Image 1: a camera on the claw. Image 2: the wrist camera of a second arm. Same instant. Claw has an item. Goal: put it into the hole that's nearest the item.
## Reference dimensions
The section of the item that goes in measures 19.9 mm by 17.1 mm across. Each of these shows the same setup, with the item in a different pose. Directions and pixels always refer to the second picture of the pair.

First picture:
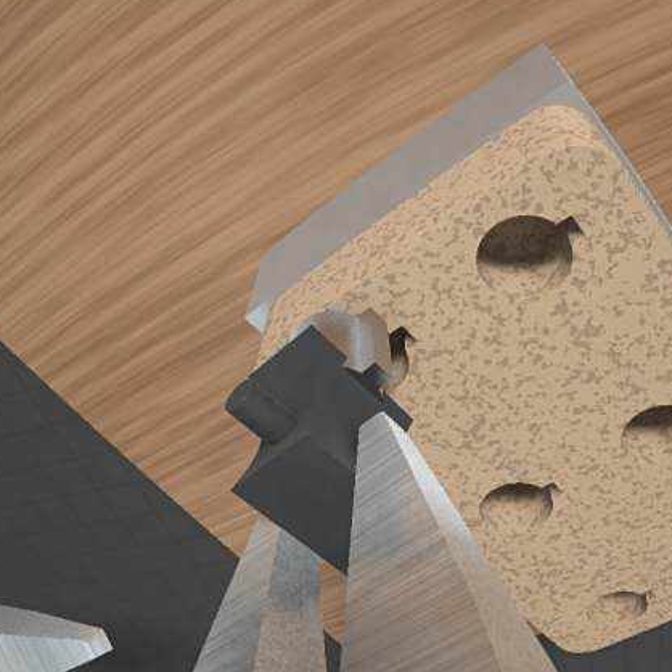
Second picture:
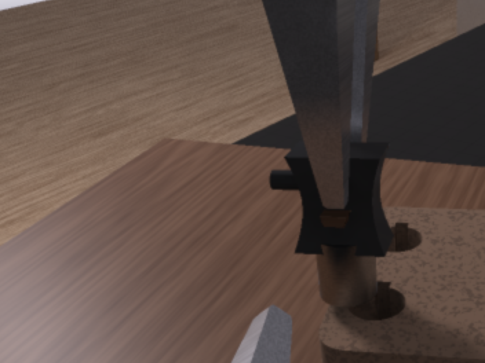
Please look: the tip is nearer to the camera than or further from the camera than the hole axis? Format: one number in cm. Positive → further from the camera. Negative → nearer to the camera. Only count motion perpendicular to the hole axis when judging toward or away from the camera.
0.15
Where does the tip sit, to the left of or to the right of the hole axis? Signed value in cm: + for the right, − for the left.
-0.80
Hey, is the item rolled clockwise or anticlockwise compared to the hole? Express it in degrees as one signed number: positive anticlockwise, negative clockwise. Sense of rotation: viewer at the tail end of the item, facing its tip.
0.0
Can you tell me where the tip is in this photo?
[348, 293]
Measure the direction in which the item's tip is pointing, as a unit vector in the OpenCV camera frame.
[0.03, 0.91, 0.41]

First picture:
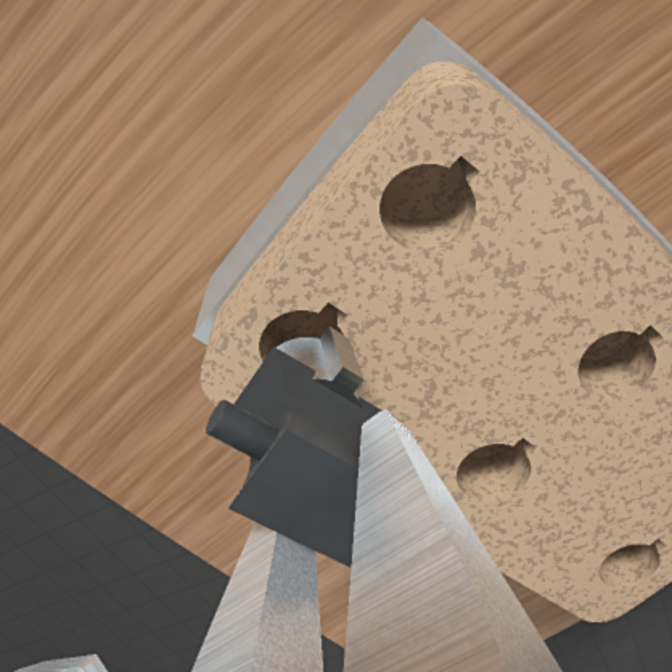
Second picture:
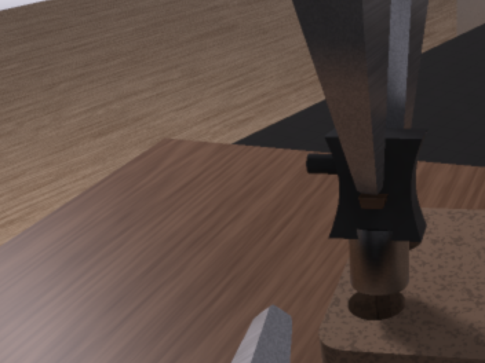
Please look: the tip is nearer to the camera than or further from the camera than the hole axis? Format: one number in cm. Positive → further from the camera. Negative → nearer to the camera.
-0.13
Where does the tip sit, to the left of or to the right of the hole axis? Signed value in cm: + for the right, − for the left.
0.13
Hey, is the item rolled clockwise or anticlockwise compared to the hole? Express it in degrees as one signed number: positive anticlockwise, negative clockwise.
1.6
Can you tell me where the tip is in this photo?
[379, 283]
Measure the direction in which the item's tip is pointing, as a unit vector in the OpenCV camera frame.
[0.00, 0.94, 0.33]

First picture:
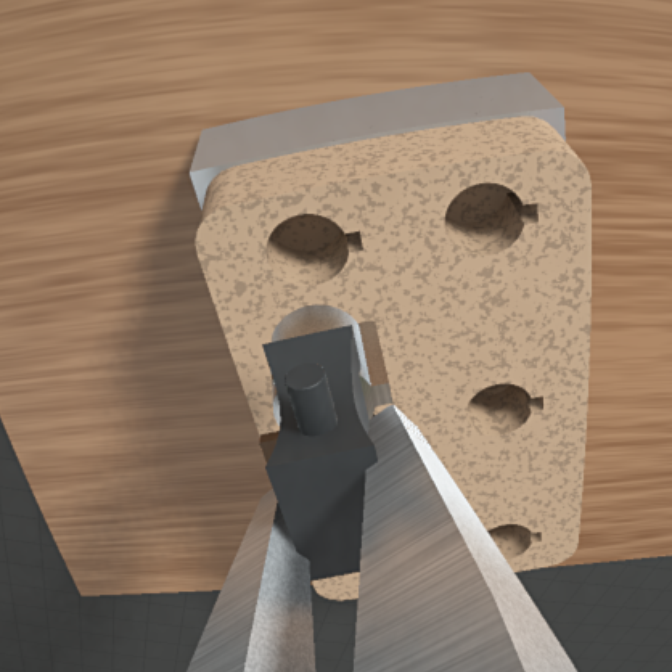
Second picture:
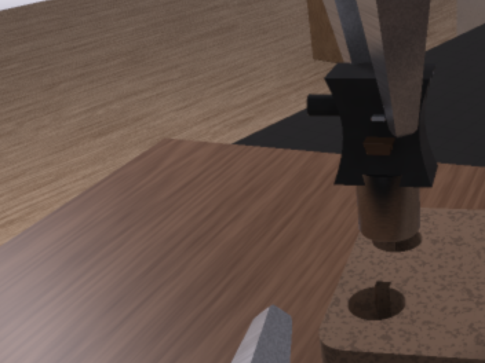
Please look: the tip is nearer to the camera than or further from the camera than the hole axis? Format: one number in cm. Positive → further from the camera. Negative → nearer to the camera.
-0.11
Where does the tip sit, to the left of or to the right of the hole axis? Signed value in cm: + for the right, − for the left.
0.52
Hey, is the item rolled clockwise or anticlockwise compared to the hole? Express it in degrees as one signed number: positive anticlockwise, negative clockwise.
0.3
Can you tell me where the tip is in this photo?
[389, 228]
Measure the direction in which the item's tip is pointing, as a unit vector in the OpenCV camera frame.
[0.03, 0.88, 0.47]

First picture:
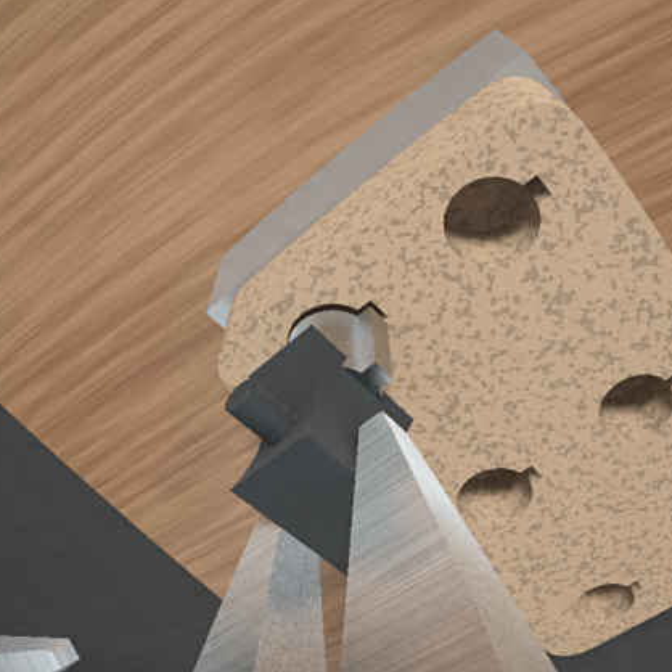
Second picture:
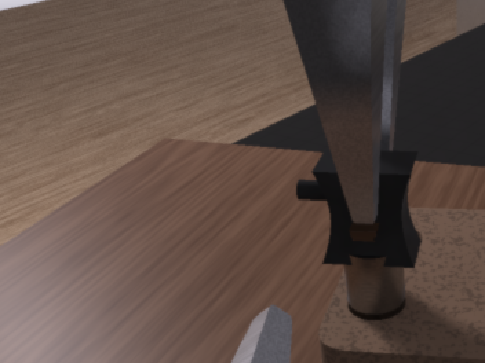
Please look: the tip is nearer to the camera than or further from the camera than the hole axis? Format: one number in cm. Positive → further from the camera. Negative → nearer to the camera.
0.00
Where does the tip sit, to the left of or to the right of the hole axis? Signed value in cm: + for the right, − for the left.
0.00
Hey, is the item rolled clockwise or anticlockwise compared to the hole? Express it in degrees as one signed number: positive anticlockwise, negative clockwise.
0.0
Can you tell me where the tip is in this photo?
[376, 298]
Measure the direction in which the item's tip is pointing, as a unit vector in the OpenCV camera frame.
[0.03, 0.86, 0.51]

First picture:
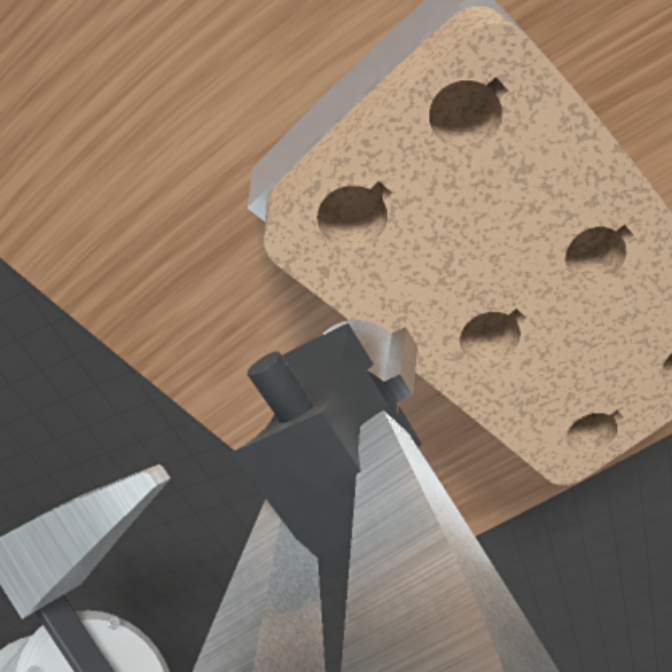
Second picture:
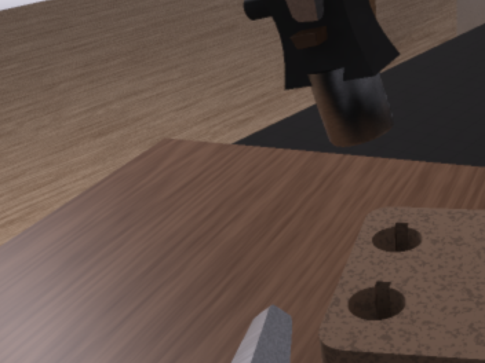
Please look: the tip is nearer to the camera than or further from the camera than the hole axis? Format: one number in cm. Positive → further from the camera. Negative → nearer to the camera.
-0.33
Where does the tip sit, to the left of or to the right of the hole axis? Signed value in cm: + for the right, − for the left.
-0.04
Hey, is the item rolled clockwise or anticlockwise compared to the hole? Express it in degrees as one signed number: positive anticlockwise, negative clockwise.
-15.3
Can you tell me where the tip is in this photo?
[362, 132]
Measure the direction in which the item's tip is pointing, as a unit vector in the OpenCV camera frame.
[0.27, 0.84, 0.46]

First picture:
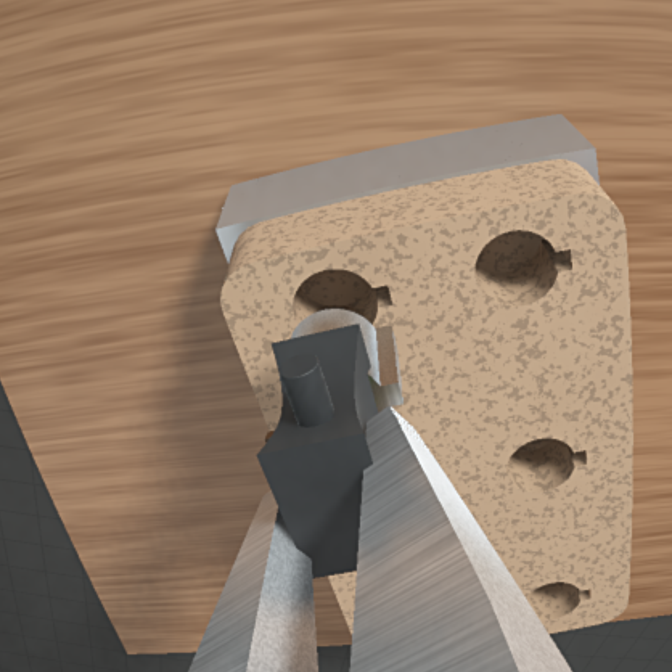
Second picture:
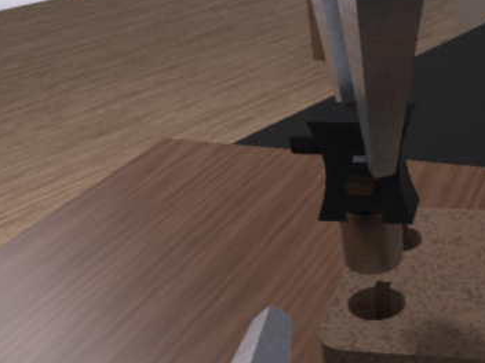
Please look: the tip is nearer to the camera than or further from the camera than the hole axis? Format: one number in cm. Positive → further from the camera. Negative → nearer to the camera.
0.00
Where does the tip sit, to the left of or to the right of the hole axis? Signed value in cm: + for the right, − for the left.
0.00
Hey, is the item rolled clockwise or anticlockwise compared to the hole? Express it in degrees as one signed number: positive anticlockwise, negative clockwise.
0.0
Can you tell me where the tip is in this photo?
[373, 259]
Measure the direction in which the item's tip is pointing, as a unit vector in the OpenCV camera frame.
[0.03, 0.86, 0.51]
